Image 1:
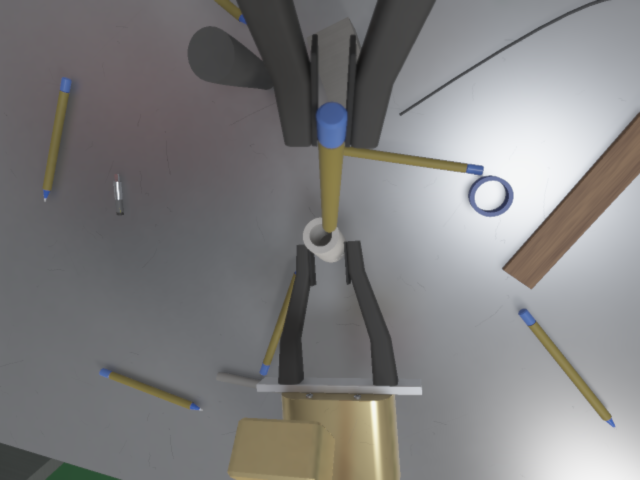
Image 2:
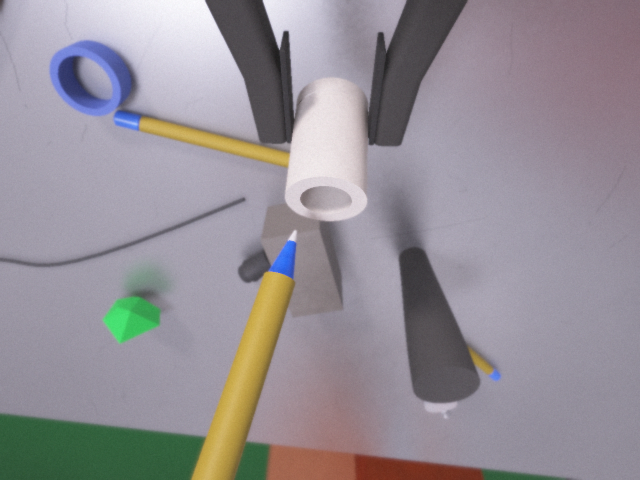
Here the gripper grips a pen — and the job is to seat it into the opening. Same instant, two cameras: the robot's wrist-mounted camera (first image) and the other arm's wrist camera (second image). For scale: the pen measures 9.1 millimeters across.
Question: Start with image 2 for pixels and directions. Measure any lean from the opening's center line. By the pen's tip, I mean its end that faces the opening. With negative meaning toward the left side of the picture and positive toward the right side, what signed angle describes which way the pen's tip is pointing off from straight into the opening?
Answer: +11°

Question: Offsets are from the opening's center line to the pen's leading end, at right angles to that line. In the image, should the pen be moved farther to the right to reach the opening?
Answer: Yes

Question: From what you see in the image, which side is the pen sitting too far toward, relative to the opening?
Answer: The left
